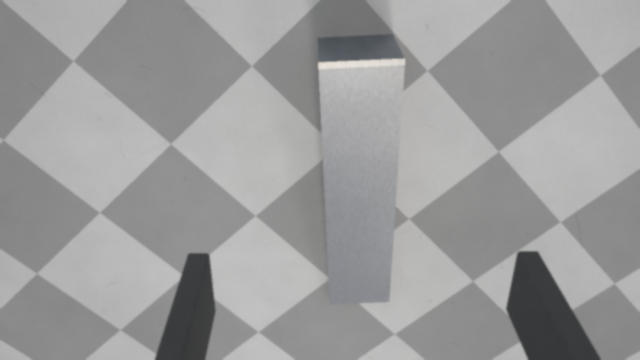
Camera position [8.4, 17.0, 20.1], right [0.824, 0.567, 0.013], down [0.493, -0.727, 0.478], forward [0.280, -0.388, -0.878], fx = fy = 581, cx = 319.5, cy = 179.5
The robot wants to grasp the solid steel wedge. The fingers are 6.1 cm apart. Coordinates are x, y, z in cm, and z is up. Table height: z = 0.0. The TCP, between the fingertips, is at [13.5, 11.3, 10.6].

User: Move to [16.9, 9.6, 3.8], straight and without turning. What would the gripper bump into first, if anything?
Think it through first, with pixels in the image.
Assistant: Path of the gripper's tip: [362, 280] to [396, 232]
Height above the table: 10.6 cm to 3.8 cm
Nothing is in the way.
Answer: Nothing

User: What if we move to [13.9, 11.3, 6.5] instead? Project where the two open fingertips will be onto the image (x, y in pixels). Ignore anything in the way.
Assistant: [248, 192] and [475, 190]
